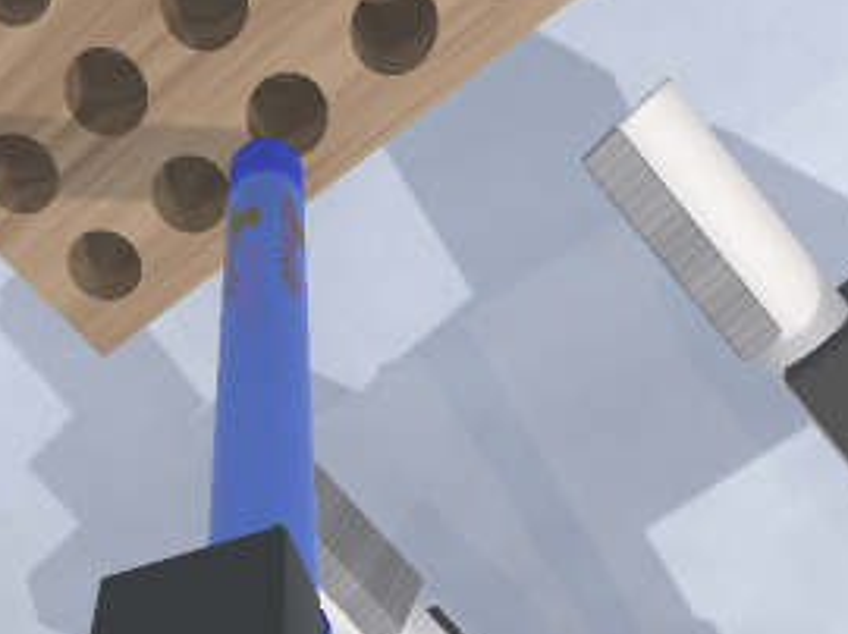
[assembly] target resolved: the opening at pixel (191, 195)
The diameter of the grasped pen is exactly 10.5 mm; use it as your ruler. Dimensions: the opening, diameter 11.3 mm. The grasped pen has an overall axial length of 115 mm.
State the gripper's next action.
Move the grasped pen 10 mm left and 4 mm away from the camera. Then guide it straight in.

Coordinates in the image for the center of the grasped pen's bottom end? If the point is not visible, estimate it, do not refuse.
(265, 173)

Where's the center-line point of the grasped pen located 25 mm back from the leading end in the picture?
(264, 262)

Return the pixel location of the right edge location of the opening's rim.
(230, 198)

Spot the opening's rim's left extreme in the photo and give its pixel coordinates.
(151, 192)

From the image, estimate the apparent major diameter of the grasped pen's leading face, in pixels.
61

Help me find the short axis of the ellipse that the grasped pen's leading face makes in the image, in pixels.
60

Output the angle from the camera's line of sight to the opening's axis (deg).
25

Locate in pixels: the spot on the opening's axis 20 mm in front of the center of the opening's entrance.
(184, 265)

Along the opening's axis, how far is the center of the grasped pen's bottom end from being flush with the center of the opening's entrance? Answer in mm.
1 mm

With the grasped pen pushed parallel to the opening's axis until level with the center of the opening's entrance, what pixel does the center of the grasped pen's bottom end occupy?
(265, 169)
